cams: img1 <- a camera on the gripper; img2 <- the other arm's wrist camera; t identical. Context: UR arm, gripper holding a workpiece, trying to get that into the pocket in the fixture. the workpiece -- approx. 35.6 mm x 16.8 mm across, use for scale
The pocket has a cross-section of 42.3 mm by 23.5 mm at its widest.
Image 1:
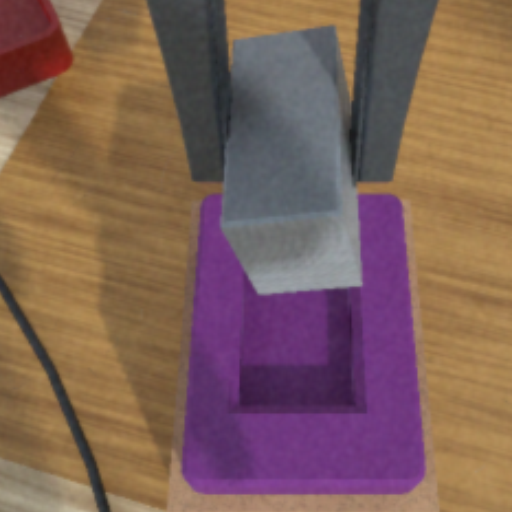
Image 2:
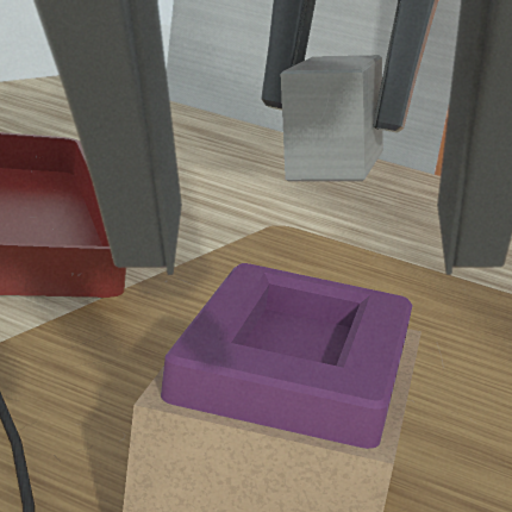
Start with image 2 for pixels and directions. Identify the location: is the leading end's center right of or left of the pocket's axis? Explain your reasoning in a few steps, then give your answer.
Leading end at (337, 166), pocket at (300, 315)
Gap along the axis ≈ 35.0 mm
Pushed straight in, it lands at (312, 309)
Its miss has a component of 11.2 px right
Scale that way ≈ 4.26 px/mm
Offset = 11.2 / 4.26 = 2.6 mm
Answer: Right

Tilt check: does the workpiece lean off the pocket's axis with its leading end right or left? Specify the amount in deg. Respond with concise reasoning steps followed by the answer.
Leading end at (337, 166)
20 mm back along its center line: (334, 75)
If it were straight, that would be at (352, 77)
The difference has a component of 18.0 px left
At about 4.6 px/mm, that's 18.0 / 4.6 = 3.9 mm
Its top leans asin(3.9 / 20) = 11° that way, so its leading end points right
Answer: 11° right

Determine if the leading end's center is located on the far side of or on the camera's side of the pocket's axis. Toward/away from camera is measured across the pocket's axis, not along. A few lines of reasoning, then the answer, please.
Image 2: leading end at (337, 166), pocket at (300, 315)
Image 1: leading end at (309, 199), pocket at (296, 304)
Let g be the gap along the axis, d the offset away from image 2's camera, and s the offset to the right in image 2
s ≈ 2.6 mm
In image 2 it looks 34.2 mm out along the axis: 0.93 g + 0.38 d = 34.2
In image 1 it looks 18.1 mm out along the axis: 0.38 g + 0.92 d + 0.12 s = 18.1
Solving: g = 34.7 mm, d = 5.0 mm
Answer: Far side

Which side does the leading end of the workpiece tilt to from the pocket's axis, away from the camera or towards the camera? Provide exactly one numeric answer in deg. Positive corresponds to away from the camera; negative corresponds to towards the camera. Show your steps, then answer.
If it were straight, the workpiece would be seen about 76° from end-on
It's seen about 80° from end-on
Its top leans 80 - 76 = 4° away from the camera, so its leading end points towards the camera
Answer: -4
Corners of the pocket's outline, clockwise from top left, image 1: (244, 217), (348, 217), (356, 403), (237, 403)
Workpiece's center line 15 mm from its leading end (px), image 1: (292, 147)
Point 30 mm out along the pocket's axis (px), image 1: (297, 238)
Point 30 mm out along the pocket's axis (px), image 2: (321, 191)
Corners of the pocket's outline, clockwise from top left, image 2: (270, 276), (361, 295), (336, 361), (229, 338)
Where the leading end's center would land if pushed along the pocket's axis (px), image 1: (306, 282)

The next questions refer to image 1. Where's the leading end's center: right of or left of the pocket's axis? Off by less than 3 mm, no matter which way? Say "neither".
neither
